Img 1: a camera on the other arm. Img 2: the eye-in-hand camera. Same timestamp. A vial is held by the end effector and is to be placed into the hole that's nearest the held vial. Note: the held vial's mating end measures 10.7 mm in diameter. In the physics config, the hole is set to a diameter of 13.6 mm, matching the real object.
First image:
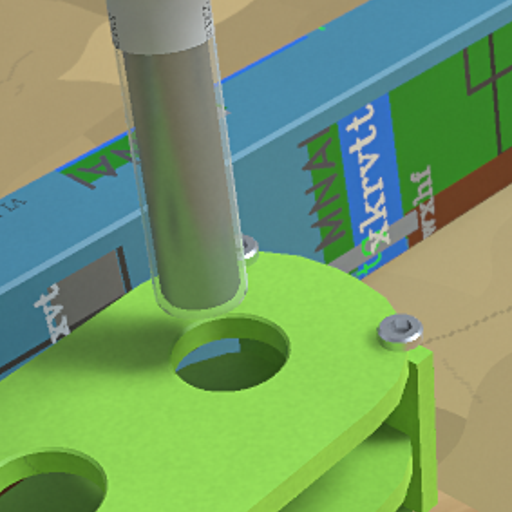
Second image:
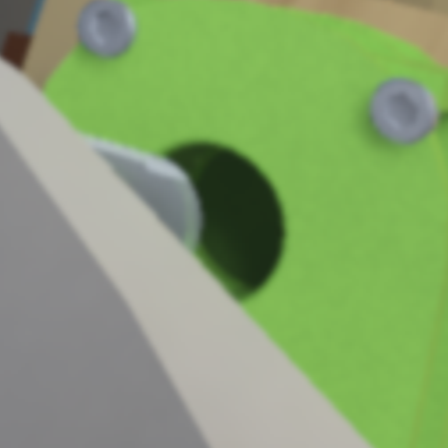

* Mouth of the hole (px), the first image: [229, 351]
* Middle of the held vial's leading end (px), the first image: [202, 299]
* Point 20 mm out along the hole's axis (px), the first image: [212, 210]
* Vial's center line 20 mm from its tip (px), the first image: [178, 137]
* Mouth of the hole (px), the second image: [203, 224]
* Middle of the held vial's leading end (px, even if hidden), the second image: [145, 219]
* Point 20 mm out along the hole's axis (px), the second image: [128, 237]
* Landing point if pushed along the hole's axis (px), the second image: [168, 216]
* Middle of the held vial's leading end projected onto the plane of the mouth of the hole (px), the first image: [208, 342]
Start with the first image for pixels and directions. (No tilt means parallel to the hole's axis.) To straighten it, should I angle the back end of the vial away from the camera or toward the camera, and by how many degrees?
Toward the camera, 10 degrees
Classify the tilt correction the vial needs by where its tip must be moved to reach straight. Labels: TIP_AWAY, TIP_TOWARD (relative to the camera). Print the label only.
TIP_AWAY
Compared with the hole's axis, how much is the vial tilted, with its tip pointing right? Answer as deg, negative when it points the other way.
+1
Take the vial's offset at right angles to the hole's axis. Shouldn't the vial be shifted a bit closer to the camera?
Yes
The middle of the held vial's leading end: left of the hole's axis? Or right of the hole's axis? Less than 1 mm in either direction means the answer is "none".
Left
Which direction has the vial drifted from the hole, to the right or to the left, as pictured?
It has drifted to the left.
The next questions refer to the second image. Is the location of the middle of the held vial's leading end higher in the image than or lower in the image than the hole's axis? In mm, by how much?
Higher, 1.1 mm
